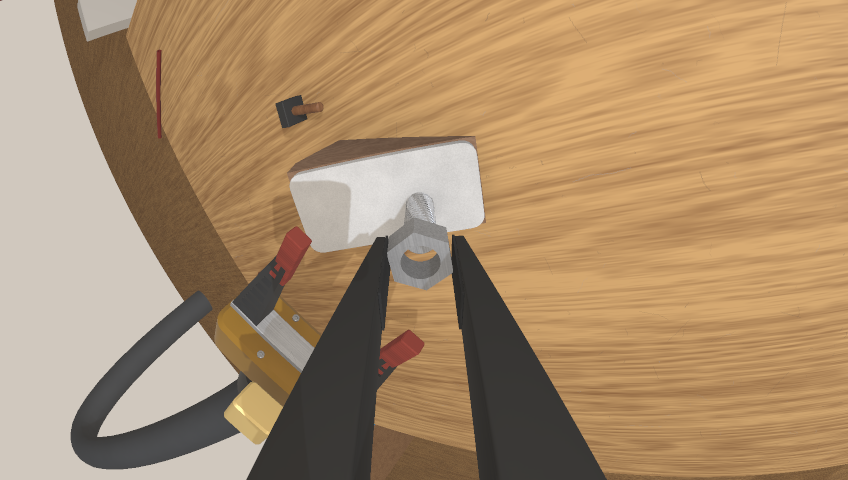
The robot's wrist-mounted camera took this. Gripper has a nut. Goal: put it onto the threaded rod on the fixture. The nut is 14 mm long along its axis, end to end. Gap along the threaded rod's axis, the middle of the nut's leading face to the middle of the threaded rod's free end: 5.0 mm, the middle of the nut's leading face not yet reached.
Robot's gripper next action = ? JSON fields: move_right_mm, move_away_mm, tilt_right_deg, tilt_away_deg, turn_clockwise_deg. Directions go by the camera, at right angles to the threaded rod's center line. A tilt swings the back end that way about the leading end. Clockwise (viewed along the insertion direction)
{"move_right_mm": 0.0, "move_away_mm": 0.0, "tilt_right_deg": 0, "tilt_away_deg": 0, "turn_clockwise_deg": 0}

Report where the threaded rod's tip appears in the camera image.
[420, 240]

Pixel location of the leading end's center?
[420, 245]

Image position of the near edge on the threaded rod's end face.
[420, 226]

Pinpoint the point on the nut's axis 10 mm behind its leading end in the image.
[420, 258]

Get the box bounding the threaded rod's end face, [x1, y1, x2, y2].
[404, 226, 436, 253]

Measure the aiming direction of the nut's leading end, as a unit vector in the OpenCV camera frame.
[-0.01, -0.51, 0.86]

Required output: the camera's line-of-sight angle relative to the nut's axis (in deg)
31

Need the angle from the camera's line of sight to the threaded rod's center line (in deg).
31

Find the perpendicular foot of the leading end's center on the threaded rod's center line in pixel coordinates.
[420, 245]

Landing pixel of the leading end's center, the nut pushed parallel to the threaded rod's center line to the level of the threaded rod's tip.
[420, 240]

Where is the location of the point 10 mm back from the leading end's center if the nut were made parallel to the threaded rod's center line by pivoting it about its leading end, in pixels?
[420, 258]
